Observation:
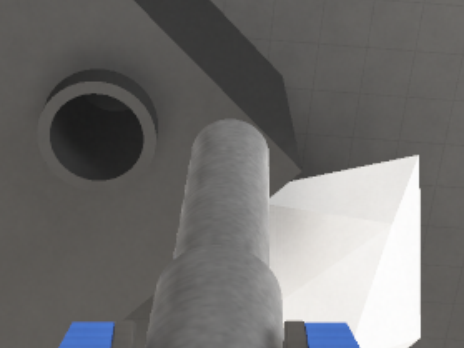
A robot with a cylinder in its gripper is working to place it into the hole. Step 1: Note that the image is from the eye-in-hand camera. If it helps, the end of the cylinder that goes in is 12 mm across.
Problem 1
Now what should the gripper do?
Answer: Tilt the cylinder's rear end 3° to the right, pivoting on its leading end. Shift the cylinder 21.5 mm to the left and 4.1 mm further from the camera. Then guide it straight in.
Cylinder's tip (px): (230, 155)
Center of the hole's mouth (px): (96, 138)
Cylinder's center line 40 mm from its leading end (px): (219, 291)
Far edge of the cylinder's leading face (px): (224, 189)
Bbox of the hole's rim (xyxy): [49, 93, 143, 180]
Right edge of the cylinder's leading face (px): (268, 160)
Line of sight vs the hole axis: 23°
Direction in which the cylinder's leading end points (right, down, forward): [0.05, -0.46, 0.88]

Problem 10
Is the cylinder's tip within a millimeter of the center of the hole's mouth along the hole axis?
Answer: No
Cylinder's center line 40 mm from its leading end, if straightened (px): (236, 291)
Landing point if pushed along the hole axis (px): (228, 130)
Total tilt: 3°
